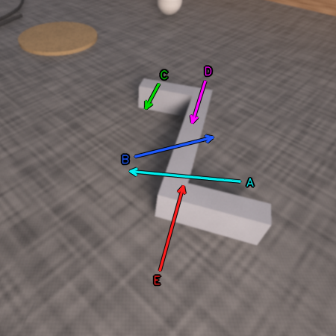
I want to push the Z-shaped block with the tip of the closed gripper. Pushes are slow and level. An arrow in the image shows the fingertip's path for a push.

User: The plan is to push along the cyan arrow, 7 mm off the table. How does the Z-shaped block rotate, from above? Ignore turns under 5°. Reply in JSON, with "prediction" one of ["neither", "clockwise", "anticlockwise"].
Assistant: {"prediction": "clockwise"}
